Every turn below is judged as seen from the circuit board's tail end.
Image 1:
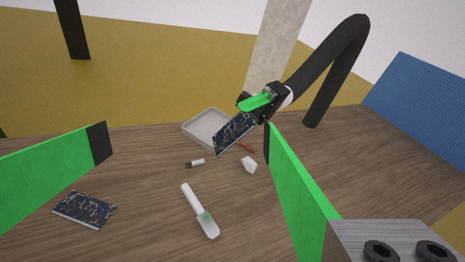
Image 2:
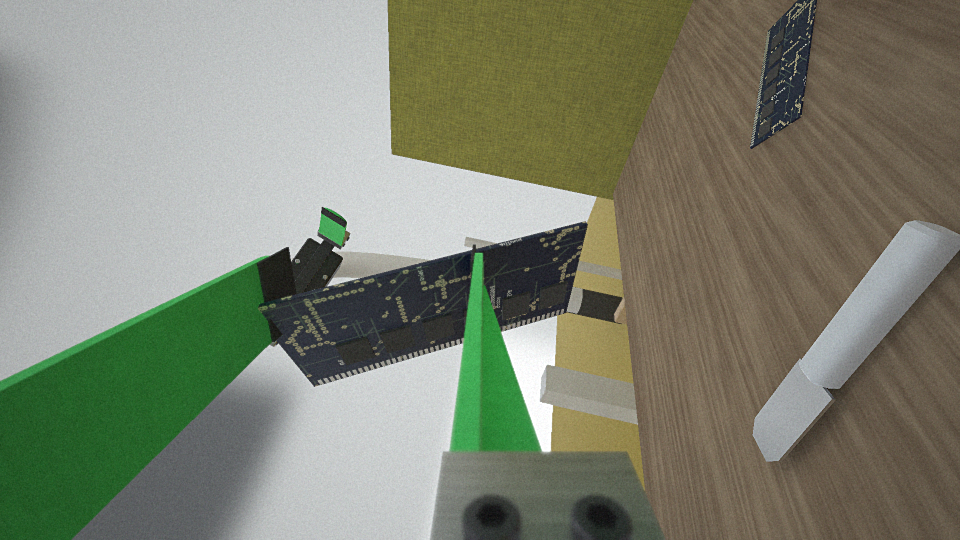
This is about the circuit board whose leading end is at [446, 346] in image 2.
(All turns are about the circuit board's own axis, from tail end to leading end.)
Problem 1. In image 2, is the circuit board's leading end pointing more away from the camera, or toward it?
Away
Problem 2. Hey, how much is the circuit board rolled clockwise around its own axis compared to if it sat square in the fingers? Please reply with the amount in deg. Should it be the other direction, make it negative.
-18.0
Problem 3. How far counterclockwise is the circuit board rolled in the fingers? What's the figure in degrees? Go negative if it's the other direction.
18.0
